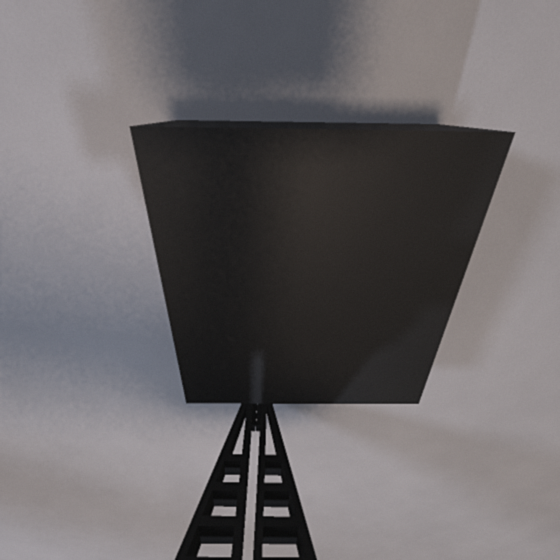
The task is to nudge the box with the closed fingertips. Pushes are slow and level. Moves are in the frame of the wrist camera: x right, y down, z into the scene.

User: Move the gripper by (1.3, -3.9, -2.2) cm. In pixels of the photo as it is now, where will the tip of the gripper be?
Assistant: (285, 322)

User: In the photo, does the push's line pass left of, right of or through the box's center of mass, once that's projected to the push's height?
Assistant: Through it

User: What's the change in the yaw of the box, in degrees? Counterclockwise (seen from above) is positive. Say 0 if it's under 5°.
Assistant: 0

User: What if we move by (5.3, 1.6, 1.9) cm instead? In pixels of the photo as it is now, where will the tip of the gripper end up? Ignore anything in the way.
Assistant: (361, 416)

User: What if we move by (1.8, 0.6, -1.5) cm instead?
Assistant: (299, 429)

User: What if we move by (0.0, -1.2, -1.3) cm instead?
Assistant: (255, 384)
